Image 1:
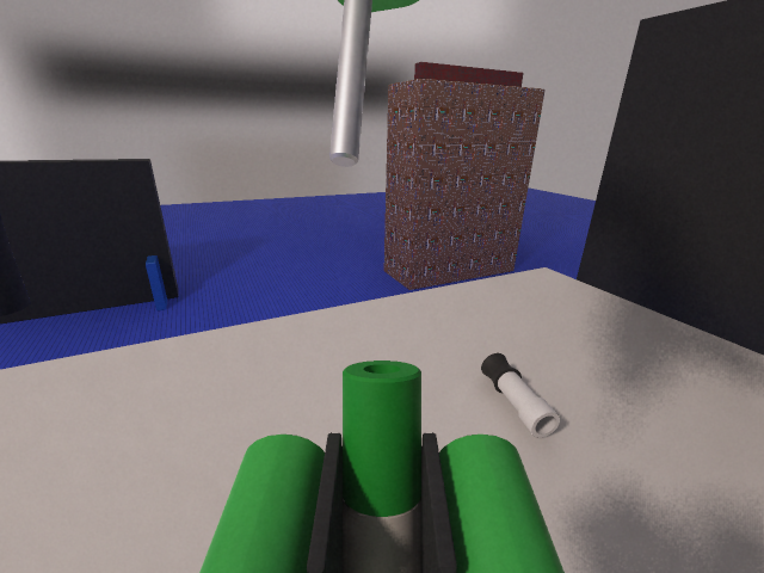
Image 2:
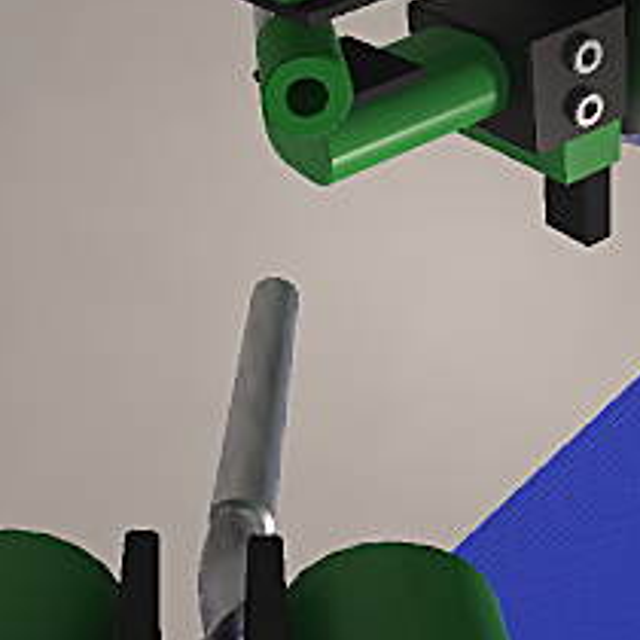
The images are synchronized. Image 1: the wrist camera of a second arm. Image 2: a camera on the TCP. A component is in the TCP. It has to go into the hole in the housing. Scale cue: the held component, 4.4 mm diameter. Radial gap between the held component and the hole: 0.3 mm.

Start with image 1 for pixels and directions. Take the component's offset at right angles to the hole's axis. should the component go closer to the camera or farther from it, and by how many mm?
closer to the camera, 6.5 mm
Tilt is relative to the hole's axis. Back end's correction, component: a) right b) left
b
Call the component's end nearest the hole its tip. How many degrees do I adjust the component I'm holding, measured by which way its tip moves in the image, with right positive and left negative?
5°
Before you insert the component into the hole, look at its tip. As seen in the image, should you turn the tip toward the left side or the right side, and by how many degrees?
The right side, 5 degrees
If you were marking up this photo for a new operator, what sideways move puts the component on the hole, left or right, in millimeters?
Right, 5.4 mm
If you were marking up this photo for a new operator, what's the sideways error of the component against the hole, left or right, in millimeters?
Left, 5.4 mm
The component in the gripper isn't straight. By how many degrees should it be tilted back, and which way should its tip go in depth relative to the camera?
7°, tip away from the camera
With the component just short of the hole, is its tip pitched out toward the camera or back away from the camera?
Out toward the camera
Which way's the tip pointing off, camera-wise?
Toward the camera.
